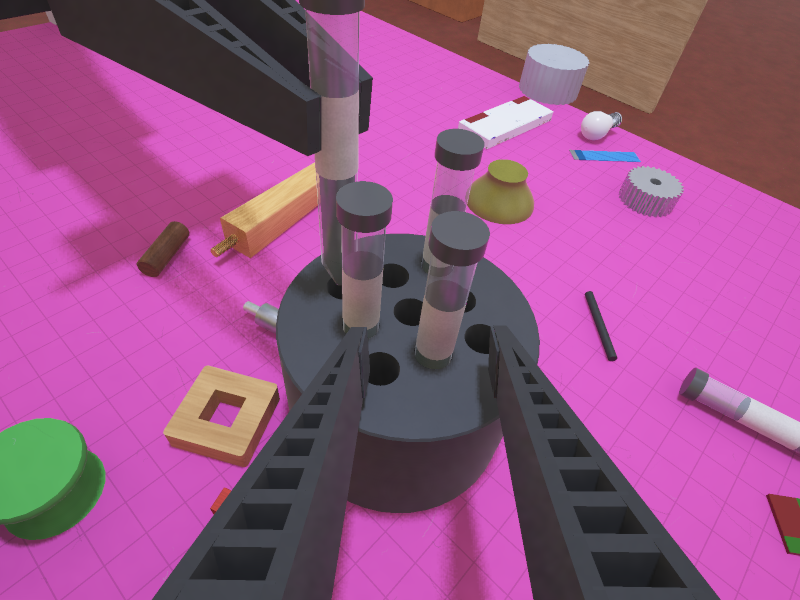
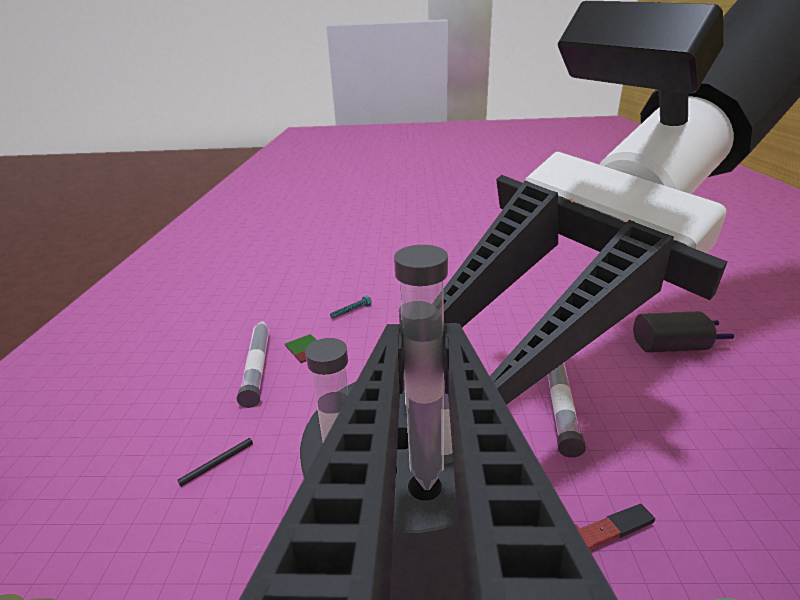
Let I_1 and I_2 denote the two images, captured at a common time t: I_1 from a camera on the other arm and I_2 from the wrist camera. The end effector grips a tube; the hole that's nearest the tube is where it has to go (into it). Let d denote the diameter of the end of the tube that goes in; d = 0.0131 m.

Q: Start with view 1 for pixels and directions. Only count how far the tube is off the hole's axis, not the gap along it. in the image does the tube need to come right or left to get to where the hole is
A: right
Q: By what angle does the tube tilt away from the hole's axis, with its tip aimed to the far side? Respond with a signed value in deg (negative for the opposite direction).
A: -1
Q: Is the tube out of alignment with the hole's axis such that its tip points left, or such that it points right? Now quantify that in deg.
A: 0°
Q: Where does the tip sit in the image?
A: x=340, y=282
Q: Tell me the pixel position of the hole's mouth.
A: x=344, y=286
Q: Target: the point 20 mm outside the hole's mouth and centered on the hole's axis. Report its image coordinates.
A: x=343, y=248
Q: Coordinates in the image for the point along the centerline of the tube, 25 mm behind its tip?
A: x=338, y=231
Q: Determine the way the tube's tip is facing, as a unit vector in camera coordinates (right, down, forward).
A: [-0.07, 0.67, 0.74]
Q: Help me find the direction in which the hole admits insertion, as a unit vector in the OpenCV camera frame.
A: [-0.08, 0.65, 0.75]
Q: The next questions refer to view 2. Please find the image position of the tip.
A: x=427, y=486
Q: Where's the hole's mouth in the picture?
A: x=424, y=486
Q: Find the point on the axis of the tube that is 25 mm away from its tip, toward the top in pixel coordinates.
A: x=425, y=442
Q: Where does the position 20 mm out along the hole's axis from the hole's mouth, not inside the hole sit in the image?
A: x=424, y=450
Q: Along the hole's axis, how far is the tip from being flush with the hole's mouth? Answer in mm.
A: 1.6 mm
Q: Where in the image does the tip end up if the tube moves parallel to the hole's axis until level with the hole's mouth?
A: x=427, y=489
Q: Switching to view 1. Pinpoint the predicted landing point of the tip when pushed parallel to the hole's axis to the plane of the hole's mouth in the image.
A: x=340, y=285
